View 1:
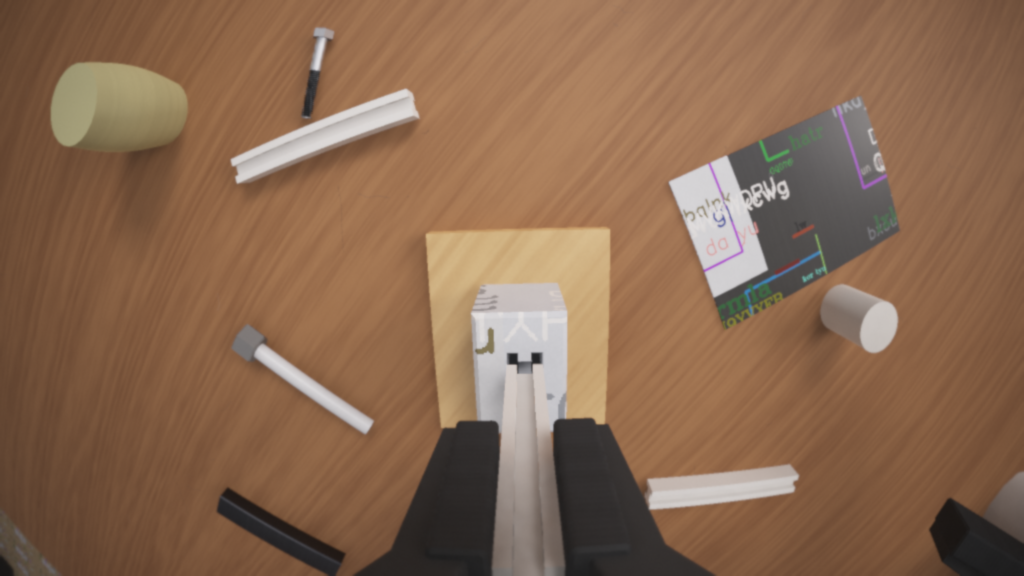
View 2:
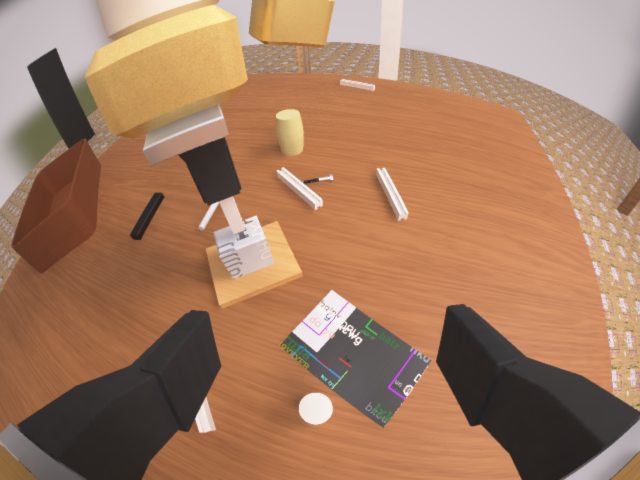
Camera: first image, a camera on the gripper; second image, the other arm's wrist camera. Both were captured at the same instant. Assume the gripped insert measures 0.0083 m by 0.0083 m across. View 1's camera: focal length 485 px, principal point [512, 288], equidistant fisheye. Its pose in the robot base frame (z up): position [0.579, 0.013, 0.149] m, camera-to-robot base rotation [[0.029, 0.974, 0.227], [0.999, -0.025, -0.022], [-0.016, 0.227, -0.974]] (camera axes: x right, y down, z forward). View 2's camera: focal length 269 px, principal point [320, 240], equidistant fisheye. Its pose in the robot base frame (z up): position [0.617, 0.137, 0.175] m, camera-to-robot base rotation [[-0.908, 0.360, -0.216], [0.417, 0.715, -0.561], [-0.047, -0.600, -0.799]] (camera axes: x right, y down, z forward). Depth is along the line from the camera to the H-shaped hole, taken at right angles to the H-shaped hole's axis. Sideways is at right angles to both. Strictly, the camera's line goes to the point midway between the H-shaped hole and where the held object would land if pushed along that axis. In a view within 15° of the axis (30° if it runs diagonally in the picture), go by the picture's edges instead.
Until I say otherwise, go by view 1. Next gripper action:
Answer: It's lined up and straight, so guide it straight in.
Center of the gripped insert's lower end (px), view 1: [525, 381]
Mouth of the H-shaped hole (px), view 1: [524, 369]
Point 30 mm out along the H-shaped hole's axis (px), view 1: [526, 430]
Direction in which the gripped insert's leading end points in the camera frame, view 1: [0.02, -0.23, 0.97]
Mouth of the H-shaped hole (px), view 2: [241, 234]
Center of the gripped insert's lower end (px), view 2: [238, 227]
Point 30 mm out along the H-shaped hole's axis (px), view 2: [227, 203]
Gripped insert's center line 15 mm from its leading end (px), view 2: [231, 212]
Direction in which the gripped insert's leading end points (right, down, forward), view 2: [0.05, 0.60, 0.80]
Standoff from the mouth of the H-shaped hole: 7.0 mm
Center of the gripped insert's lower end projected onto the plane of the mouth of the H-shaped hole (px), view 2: [241, 234]
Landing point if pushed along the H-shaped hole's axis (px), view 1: [524, 369]
